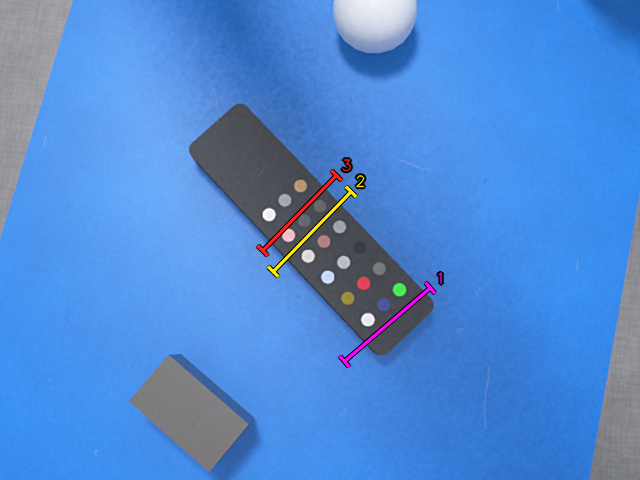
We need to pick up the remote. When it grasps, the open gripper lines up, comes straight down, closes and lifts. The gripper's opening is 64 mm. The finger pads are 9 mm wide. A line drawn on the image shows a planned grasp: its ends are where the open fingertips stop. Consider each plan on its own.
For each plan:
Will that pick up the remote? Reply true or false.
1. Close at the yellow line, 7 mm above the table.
true
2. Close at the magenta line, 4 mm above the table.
true
